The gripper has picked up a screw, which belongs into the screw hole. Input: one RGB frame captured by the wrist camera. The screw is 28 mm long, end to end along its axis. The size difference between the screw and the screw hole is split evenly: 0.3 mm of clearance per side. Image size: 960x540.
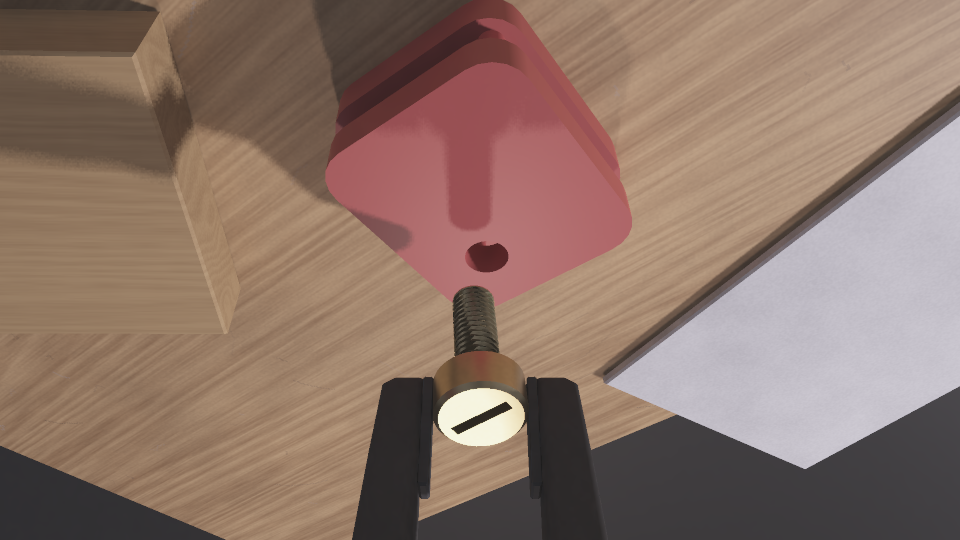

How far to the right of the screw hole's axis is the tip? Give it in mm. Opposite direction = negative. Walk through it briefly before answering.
Tip at (473, 300), screw hole at (486, 257)
Gap along the axis ≈ 11.2 mm
Pushed straight in, it lands at (472, 258)
Its miss has a component of 14.4 px left
Scale that way ≈ 5.08 px/mm
Offset = 14.4 / 5.08 = 2.8 mm
Final answer: -2.8
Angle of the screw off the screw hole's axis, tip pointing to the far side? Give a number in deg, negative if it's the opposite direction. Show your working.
Tip at (473, 300)
20 mm back along its center line: (478, 379)
If it were straight, that would be at (474, 388)
The difference has a component of 8.7 px to the near side
At about 3.6 px/mm, that's 8.7 / 3.6 = 2.4 mm
Its back end leans asin(2.4 / 20) = 7° that way, so its tip points to the far side
Final answer: 7
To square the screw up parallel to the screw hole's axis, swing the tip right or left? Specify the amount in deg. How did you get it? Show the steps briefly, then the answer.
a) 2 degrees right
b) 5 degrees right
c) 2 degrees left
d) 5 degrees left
Tip at (473, 300)
20 mm back along its center line: (478, 379)
If it were straight, that would be at (474, 388)
The difference has a component of 4.2 px right
At about 6.01 px/mm, that's 4.2 / 6.01 = 0.7 mm
Its back end leans asin(0.7 / 20) = 2° that way, so its tip points left
Final answer: a
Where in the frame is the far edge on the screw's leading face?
(473, 316)
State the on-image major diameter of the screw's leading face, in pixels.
41
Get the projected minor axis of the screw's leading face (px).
31
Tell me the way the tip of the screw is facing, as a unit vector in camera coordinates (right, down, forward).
[-0.05, -0.62, 0.79]
